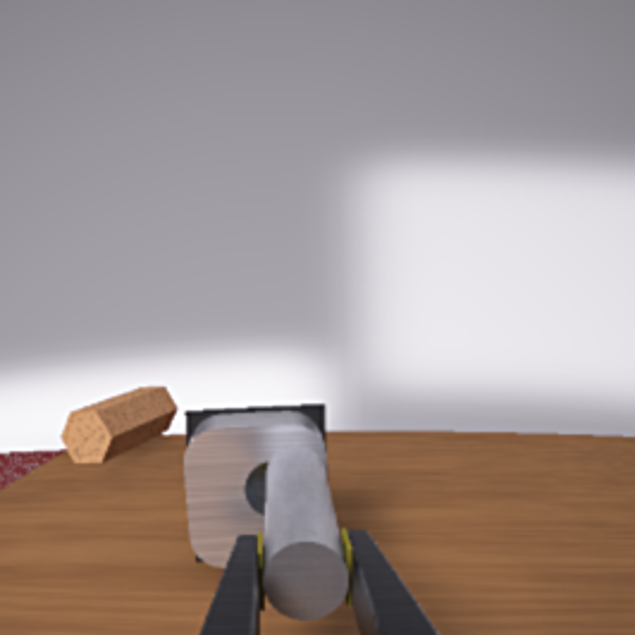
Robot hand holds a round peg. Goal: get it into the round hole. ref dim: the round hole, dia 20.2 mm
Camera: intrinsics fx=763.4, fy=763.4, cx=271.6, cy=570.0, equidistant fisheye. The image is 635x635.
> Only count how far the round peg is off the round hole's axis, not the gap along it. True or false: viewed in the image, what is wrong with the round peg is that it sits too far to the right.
True
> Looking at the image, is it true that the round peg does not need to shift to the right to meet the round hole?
Yes
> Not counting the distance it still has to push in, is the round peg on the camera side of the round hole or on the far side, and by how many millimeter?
On the camera side, 5.3 mm.
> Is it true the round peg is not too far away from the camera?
Yes
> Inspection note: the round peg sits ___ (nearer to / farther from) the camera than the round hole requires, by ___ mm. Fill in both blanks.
Nearer to, 5.3 mm
